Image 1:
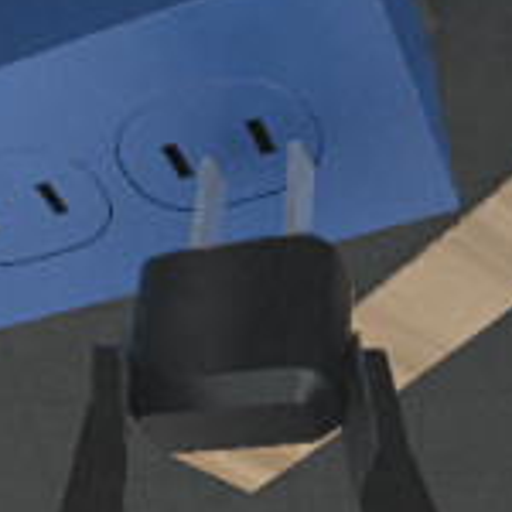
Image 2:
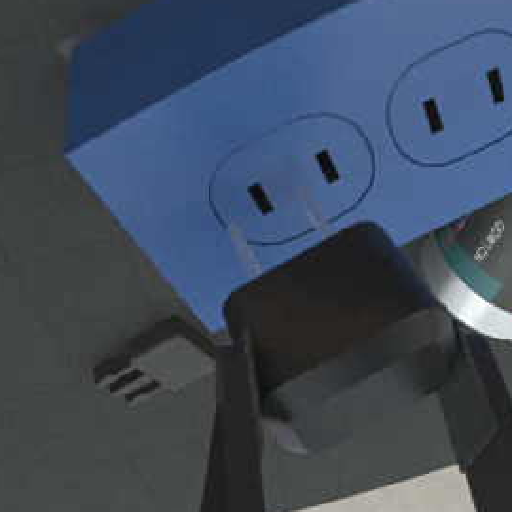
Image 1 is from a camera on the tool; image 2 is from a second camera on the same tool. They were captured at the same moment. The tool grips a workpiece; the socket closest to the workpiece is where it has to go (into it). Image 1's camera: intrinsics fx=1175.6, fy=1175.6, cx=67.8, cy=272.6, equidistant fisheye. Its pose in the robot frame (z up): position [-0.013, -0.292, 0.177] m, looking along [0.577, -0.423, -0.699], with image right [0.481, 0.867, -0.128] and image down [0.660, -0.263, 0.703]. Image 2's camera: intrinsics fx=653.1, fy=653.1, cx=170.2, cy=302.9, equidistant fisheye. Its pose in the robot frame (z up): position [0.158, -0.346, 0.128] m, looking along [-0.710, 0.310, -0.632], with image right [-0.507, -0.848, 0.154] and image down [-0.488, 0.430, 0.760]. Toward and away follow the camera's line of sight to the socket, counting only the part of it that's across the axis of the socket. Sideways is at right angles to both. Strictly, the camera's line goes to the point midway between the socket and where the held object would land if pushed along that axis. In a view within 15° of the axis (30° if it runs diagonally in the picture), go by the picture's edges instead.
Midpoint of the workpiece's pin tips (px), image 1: (257, 162)
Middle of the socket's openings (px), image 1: (218, 149)
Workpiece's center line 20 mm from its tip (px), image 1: (246, 281)
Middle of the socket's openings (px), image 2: (294, 183)
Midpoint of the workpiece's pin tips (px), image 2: (270, 217)
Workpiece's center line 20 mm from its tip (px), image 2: (313, 292)
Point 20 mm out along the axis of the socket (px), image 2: (326, 260)
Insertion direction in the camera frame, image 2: [-0.10, -0.70, 0.70]
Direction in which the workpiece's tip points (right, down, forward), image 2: [-0.19, -0.63, 0.75]
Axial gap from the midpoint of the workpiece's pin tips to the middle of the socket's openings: 5 mm
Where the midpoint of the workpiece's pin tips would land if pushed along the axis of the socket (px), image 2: (264, 199)
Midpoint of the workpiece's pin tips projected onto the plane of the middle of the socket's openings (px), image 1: (256, 136)
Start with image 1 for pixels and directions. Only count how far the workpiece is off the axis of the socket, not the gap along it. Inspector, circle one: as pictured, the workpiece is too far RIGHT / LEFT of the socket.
Right
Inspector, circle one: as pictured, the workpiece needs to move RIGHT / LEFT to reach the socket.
Left
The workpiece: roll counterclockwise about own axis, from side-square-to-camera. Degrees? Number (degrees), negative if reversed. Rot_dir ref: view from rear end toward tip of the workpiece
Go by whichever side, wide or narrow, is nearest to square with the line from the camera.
23
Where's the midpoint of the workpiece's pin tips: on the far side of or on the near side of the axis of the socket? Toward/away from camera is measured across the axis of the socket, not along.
Near side
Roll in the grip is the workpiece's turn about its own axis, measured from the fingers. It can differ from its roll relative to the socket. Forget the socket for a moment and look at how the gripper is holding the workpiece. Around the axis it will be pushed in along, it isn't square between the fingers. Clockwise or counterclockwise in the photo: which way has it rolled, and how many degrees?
counterclockwise, 28 degrees
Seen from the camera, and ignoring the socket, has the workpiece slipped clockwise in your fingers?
No
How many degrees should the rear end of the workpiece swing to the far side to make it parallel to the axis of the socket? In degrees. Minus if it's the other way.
-4
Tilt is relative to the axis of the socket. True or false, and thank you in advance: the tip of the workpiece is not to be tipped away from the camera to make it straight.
False
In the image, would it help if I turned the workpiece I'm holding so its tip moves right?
No
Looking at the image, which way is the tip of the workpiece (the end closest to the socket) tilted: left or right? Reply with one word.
right
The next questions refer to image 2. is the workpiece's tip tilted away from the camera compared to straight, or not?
yes
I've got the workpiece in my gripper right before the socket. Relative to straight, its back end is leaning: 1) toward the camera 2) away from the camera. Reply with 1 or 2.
1
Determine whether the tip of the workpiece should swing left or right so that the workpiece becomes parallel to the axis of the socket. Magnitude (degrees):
7° right
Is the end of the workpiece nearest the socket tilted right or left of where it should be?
left
